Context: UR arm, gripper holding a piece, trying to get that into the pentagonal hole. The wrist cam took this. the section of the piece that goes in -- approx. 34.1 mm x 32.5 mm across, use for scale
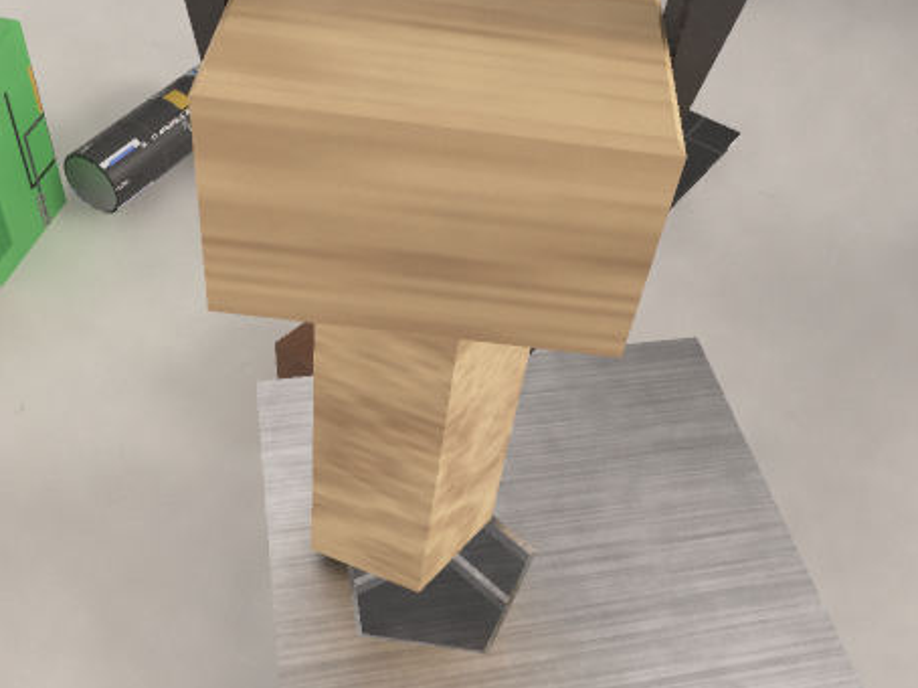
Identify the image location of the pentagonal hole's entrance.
(434, 565)
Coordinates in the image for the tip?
(397, 508)
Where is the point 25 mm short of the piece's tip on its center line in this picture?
(406, 426)
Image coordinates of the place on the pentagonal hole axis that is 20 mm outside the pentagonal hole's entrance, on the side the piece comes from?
(440, 503)
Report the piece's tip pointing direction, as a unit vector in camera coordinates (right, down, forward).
[-0.12, 0.70, 0.71]
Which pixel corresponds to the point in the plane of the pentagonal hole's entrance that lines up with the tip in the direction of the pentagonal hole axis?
(396, 515)
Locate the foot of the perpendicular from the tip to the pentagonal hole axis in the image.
(435, 559)
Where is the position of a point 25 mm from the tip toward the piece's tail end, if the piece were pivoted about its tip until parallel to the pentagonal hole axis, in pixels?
(400, 426)
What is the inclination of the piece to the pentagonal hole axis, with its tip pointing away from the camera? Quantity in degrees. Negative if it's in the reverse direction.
0
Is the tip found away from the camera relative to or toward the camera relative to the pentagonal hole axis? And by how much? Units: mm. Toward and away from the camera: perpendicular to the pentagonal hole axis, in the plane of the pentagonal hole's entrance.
away, 10.4 mm
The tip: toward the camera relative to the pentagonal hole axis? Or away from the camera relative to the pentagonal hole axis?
away
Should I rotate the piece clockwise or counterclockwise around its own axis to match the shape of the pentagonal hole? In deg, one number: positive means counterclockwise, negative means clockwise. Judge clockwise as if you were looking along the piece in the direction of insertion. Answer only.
14
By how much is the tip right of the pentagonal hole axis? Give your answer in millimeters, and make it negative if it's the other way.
-7.7
